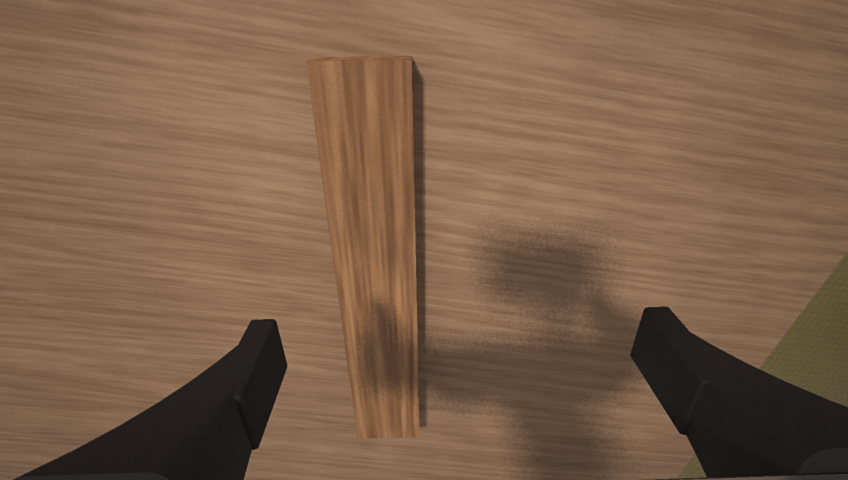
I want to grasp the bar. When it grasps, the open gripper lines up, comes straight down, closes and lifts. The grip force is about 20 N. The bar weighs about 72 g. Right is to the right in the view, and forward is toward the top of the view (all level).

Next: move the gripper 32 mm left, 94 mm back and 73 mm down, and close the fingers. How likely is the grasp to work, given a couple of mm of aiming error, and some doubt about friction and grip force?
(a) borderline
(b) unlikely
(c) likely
a

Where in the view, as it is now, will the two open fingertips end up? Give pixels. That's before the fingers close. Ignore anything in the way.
(289, 380) and (468, 374)

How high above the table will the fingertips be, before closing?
15 mm

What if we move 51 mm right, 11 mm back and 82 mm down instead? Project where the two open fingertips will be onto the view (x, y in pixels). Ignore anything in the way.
(446, 235) and (654, 229)

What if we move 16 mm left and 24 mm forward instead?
(200, 270) and (595, 258)

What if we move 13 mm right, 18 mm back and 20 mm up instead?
(326, 452) and (709, 438)

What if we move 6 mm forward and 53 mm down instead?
(319, 232) and (573, 224)
